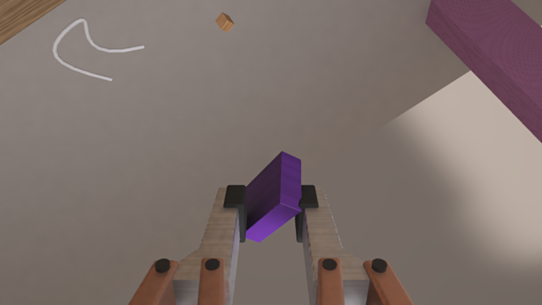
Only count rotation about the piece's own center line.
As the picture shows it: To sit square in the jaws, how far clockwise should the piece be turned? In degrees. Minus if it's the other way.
-32
